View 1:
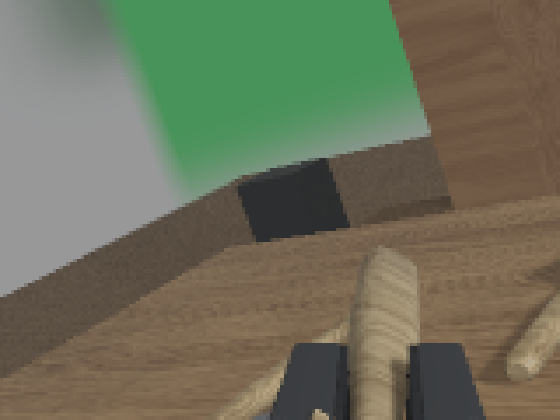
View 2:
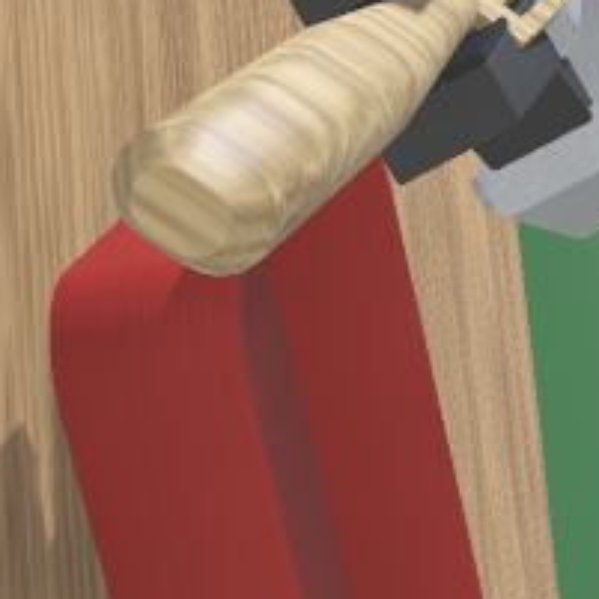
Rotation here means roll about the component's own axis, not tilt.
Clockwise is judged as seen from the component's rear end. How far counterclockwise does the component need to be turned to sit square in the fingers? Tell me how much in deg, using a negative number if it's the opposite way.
28
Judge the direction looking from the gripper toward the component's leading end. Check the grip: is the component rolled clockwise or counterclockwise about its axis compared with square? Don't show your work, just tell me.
clockwise
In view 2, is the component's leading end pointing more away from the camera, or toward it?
toward
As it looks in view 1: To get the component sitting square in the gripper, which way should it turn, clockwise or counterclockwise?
counterclockwise
